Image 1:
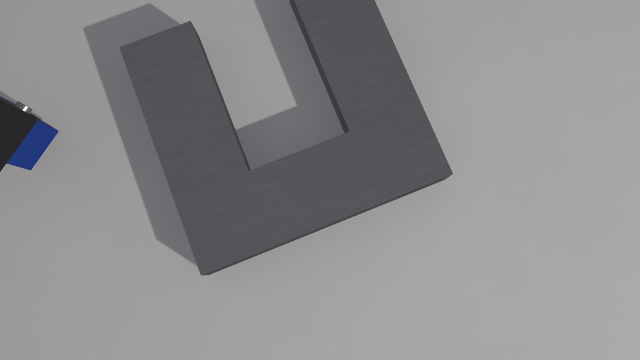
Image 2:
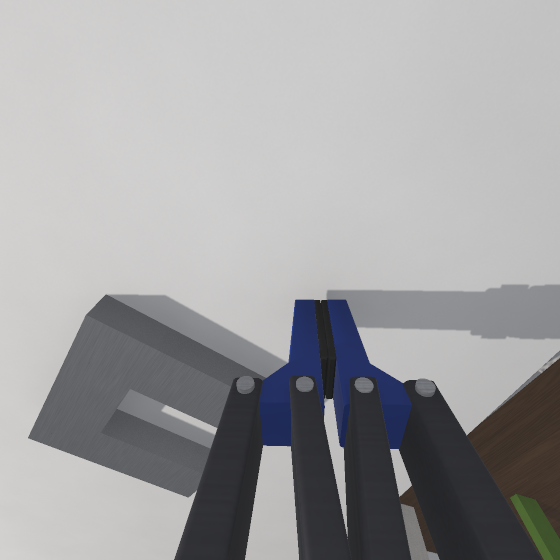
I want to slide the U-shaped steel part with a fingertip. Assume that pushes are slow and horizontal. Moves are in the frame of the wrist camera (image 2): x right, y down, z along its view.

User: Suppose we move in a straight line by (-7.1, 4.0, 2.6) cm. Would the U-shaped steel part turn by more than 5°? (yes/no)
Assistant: no
